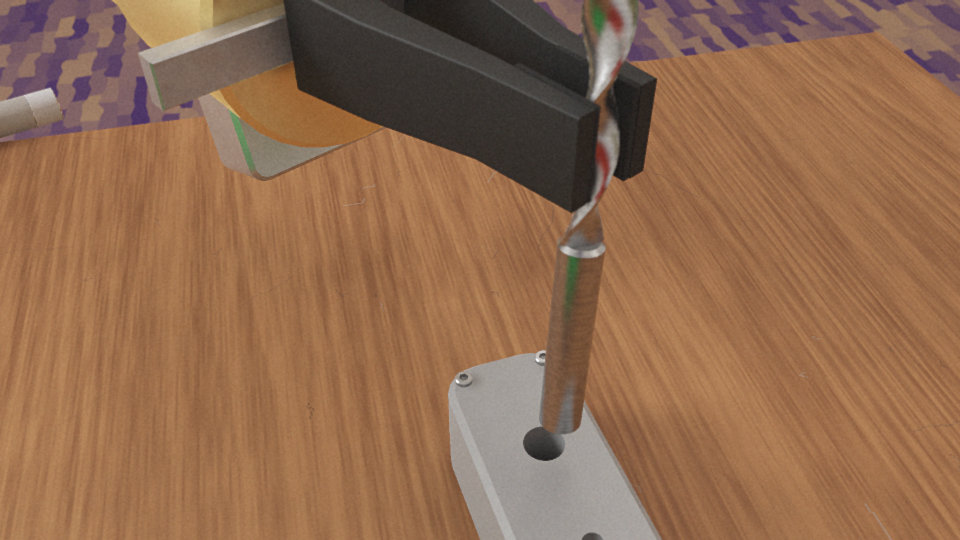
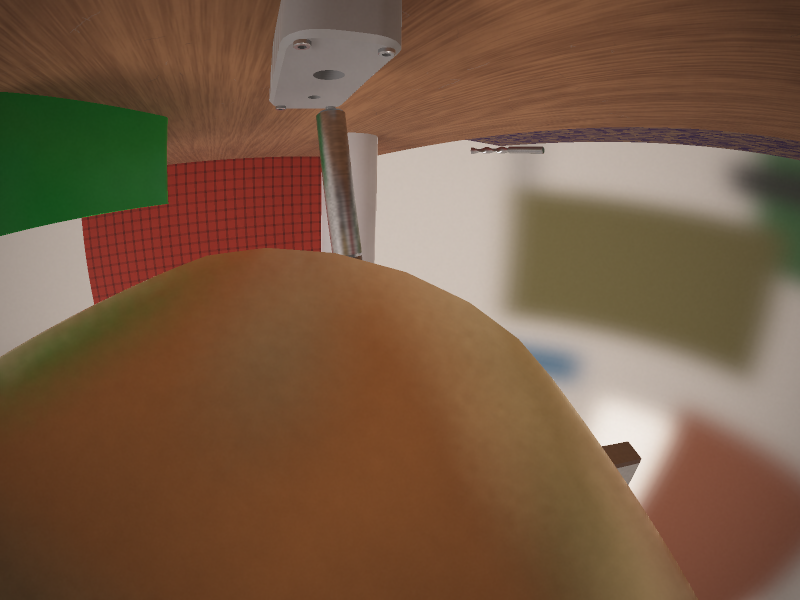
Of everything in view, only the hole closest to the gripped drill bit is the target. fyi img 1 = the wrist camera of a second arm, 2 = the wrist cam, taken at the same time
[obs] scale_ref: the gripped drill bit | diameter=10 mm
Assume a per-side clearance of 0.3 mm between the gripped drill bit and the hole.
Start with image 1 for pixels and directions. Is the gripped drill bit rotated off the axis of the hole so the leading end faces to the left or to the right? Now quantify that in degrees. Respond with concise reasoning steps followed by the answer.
Leading end at (559, 422)
50 mm back along its center line: (581, 243)
If it were straight, that would be at (574, 265)
The difference has a component of 6.0 px to the right
At about 4.98 px/mm, that's 6.0 / 4.98 = 1.2 mm
Its rear end leans asin(1.2 / 50) = 1° that way, so its leading end points to the left
=> 1° left
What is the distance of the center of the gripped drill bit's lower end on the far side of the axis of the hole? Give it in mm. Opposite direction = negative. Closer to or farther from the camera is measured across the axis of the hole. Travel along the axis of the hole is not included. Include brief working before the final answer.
Image 1: leading end at (559, 422), hole at (544, 443)
Image 2: leading end at (330, 112), hole at (328, 75)
Let g be the gap along the axis, d the offset away from image 1's camera, and s the offset to the right in image 1
s ≈ 3.3 mm
In image 1 it looks 5.1 mm out along the axis: 0.6 g + 0.8 d - 0.01 s = 5.1
In image 2 it looks 13.1 mm out along the axis: 0.94 g - 0.26 d + 0.2 s = 13.1
Solving: g = 12.4 mm, d = -2.9 mm
=> -2.9
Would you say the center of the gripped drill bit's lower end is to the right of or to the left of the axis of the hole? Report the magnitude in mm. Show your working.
Leading end at (559, 422), hole at (544, 443)
Gap along the axis ≈ 12.4 mm
Pushed straight in, it lands at (556, 454)
Its miss has a component of 13.4 px to the right
Scale that way ≈ 4.05 px/mm
Offset = 13.4 / 4.05 = 3.3 mm
=> 3.3 mm right
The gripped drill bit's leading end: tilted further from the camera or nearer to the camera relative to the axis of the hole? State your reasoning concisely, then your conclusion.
If it were straight, the gripped drill bit would be seen about 38° from end-on
It's seen about 47° from end-on
Its rear end leans 47 - 38 = 9° further from the camera, so its leading end points nearer to the camera
=> nearer
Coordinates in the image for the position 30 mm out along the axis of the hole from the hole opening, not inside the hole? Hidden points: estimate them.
(550, 362)
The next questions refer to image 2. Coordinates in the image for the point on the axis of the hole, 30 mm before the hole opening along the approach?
(326, 160)
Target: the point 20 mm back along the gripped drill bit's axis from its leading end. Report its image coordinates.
(336, 167)
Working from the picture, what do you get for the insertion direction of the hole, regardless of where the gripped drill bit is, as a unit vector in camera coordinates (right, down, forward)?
[0.01, -0.95, -0.30]
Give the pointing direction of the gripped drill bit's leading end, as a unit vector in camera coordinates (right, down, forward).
[-0.12, -0.97, -0.22]
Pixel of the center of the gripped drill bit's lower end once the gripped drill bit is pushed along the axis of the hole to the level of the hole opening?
(331, 79)
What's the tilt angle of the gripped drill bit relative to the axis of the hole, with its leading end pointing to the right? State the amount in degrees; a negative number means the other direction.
-7
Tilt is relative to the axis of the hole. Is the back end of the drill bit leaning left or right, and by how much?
Right, 7°
